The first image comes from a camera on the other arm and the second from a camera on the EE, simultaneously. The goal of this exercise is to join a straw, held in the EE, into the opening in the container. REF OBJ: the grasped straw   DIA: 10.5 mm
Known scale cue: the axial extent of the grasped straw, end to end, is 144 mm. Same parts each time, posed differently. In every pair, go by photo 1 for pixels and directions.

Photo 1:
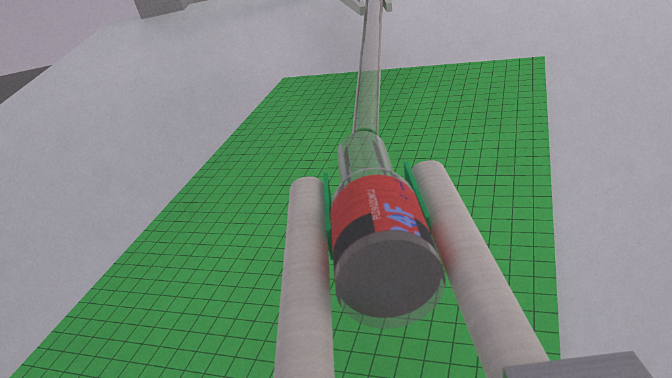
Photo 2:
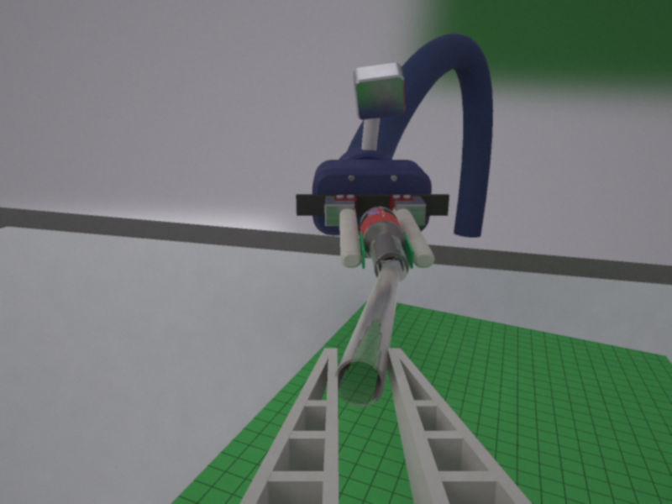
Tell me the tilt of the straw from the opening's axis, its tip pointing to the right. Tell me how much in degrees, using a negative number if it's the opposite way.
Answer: -10

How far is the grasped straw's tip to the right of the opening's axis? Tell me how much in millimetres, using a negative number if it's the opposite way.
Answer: 2.5
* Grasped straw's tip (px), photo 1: (364, 138)
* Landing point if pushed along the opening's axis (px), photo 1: (367, 150)

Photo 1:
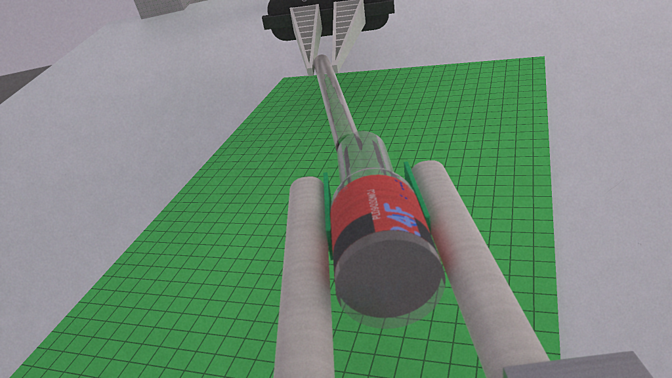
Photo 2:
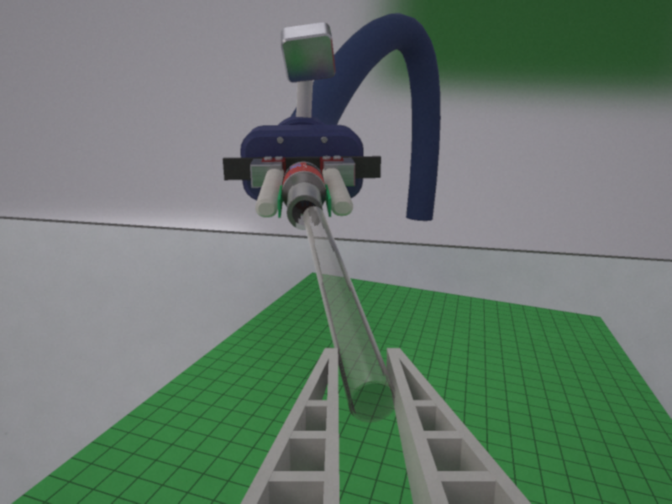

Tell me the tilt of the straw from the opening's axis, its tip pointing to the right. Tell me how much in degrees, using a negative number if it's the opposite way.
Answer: 3

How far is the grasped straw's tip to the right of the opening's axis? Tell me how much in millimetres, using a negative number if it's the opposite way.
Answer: -4.2
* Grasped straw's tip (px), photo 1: (349, 146)
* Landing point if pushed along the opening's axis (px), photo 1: (350, 155)
